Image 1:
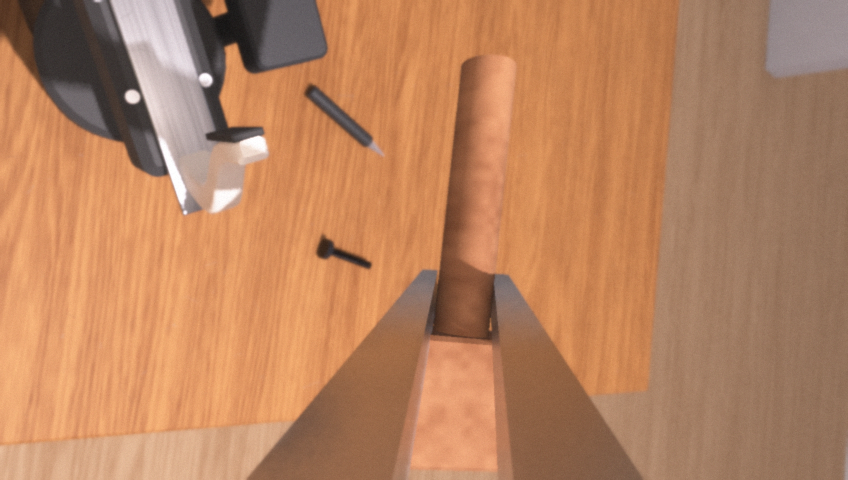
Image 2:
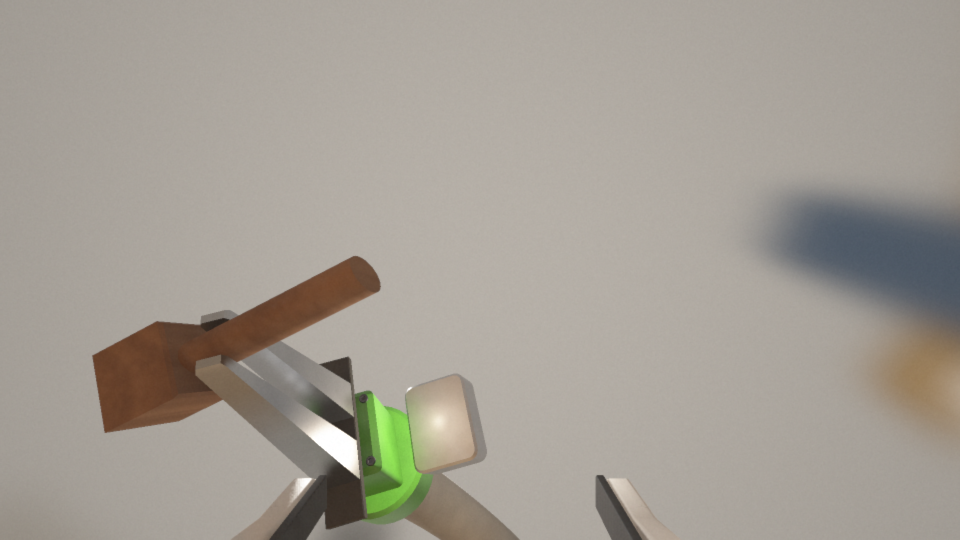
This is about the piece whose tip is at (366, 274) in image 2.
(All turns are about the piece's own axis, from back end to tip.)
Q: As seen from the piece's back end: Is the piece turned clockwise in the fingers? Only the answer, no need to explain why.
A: yes
